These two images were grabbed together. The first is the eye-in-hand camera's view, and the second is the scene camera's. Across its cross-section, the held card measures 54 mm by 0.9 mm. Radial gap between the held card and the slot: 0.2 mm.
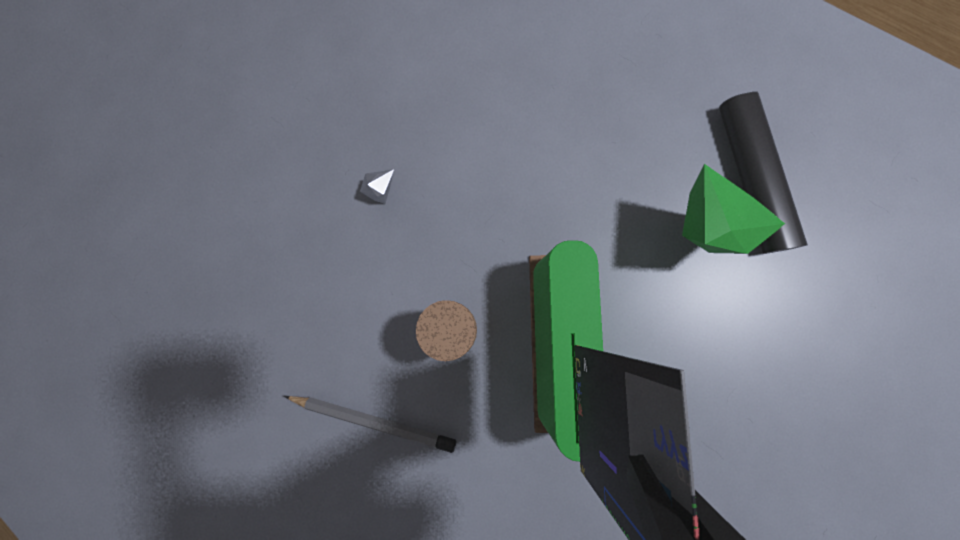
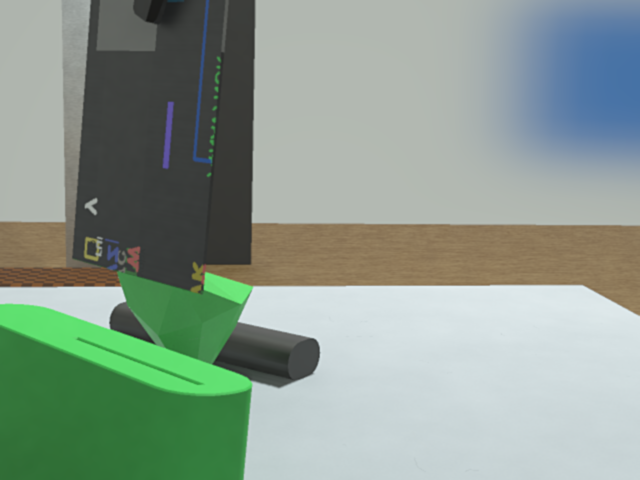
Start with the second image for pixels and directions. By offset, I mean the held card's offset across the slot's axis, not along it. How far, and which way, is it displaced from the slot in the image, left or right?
2 mm left
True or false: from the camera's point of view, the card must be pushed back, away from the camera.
True
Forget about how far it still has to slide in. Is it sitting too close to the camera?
Yes
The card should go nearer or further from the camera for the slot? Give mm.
Further, 6 mm.
